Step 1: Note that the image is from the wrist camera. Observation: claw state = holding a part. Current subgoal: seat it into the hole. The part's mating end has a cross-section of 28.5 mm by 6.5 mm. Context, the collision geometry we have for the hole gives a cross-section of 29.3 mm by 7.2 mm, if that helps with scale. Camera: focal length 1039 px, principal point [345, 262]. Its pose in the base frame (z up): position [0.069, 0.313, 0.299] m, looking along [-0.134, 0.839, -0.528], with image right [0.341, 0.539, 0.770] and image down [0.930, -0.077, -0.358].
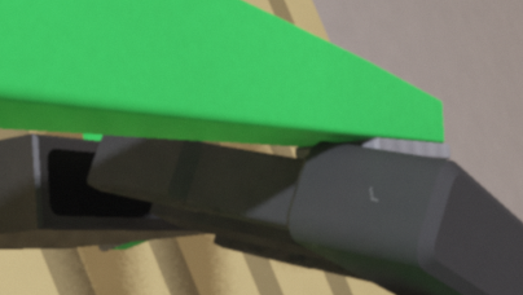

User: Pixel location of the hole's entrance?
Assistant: [146, 187]
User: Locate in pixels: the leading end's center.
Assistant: [171, 192]
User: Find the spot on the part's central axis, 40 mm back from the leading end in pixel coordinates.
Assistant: [486, 256]
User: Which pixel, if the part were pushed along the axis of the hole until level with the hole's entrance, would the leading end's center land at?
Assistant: [143, 196]
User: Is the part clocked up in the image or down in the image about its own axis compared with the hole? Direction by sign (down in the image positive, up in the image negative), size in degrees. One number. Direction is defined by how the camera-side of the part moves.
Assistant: -16
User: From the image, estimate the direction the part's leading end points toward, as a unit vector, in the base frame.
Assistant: [-0.53, 0.00, -0.85]
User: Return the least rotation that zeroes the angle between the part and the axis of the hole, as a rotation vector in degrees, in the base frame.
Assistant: [0, -14, 0]
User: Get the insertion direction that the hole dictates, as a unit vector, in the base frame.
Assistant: [-0.30, 0.00, -0.95]
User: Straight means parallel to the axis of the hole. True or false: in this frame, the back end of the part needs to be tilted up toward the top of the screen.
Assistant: True
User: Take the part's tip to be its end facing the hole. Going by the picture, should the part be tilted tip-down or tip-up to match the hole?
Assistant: tip-down
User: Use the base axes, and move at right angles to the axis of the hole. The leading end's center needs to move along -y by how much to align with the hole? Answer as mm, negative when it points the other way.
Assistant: -0.6
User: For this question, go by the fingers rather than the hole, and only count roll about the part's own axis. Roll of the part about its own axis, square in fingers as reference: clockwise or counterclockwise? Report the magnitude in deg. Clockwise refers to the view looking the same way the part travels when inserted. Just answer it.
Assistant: clockwise, 18°
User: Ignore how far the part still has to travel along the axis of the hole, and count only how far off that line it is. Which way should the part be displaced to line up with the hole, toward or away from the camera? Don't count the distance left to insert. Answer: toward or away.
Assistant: away
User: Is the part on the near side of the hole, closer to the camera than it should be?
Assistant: Yes
